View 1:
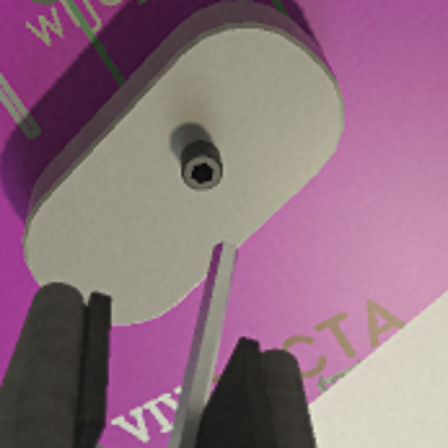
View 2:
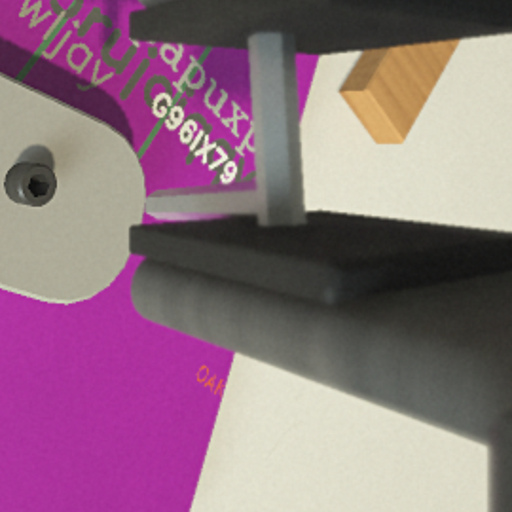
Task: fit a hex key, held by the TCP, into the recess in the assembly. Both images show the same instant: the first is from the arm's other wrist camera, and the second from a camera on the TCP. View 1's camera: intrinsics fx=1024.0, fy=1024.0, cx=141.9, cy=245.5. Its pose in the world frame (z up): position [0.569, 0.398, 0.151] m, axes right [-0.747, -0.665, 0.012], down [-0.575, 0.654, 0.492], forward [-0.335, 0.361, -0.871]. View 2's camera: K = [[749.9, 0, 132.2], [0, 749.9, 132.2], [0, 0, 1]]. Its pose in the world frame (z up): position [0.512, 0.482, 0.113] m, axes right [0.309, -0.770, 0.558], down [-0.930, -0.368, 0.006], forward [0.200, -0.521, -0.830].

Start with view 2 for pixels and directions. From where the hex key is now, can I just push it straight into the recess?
No. Swing the hex key's back end 3° toward the bottom of the picture and 21° to the far side, pivoting on its leading end. Turn it 22° clockwise, as seen from its back end. Move the hex key 2.0 mm to the near side. Then slide it straight in.
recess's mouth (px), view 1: x=202, y=173
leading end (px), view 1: x=226, y=249
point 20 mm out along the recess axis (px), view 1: x=212, y=244
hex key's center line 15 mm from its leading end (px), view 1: x=204, y=349
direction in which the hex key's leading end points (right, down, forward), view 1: [0.21, -0.71, 0.67]
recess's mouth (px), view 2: x=38, y=185
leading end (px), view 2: x=156, y=204
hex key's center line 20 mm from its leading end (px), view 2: x=219, y=202
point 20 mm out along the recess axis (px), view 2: x=120, y=196
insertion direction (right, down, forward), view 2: [-0.56, -0.01, 0.83]
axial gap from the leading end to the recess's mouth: 24.2 mm
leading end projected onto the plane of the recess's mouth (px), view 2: x=52, y=189
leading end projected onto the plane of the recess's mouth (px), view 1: x=211, y=162
